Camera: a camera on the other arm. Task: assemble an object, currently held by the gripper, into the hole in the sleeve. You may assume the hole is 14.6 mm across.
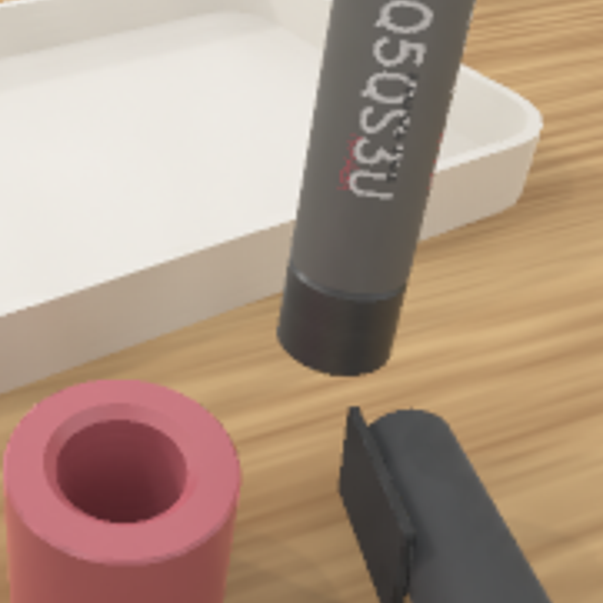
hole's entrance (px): [121, 460]
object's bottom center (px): [331, 346]
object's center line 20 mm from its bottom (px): [360, 206]
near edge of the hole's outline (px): [108, 513]
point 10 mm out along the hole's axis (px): [124, 395]
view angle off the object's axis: 54.9°
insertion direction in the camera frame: [0.00, 0.82, 0.57]
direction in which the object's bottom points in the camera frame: [-0.04, 0.87, 0.49]
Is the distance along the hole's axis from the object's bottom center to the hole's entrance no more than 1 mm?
yes
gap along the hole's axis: 1 mm
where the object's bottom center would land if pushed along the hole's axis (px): [331, 350]
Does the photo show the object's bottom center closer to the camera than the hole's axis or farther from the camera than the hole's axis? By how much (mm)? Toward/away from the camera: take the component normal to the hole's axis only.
23 mm farther
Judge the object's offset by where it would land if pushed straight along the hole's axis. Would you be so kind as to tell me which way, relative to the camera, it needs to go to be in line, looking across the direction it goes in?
Toward the camera
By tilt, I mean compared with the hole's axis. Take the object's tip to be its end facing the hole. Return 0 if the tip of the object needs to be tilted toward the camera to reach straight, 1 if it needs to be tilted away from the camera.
1
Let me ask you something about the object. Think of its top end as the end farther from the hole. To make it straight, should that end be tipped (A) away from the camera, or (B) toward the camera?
B
